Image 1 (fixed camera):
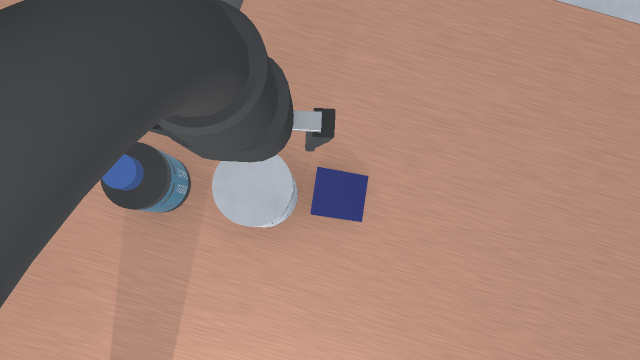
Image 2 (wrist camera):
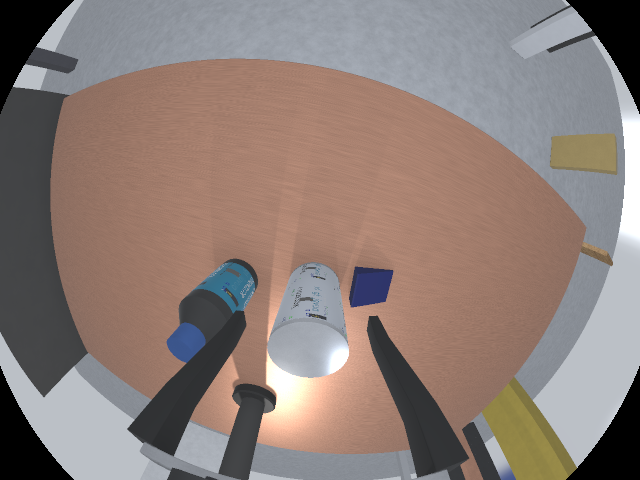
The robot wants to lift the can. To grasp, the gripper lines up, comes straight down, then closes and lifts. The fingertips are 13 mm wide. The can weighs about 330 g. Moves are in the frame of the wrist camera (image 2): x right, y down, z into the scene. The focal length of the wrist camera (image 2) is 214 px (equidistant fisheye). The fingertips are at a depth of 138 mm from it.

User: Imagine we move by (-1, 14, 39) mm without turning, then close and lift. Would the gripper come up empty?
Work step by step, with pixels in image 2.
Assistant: Open fingertips: (259, 318) and (356, 321)
Their height above the table: 94 mm
Way in: clear.
The fingers overlap it by 28 mm from their tips.
Width at the pads: 63 mm
Once gripped, the pads press on it about 10° from head-on.
Weight: about 330 g
Center of mass: (311, 312), 13 mm horizontally from the middle of where it's gripped
The pads can hold that.
Answer: No

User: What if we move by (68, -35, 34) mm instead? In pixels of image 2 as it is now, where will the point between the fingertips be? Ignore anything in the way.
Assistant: (389, 266)

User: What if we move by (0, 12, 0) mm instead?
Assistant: (305, 338)

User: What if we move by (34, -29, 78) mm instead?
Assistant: (343, 267)

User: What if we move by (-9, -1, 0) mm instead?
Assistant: (292, 321)

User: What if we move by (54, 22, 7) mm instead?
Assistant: (378, 344)

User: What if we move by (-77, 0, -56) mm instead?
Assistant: (158, 345)

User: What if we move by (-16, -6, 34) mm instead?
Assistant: (289, 300)

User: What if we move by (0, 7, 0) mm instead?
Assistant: (305, 332)
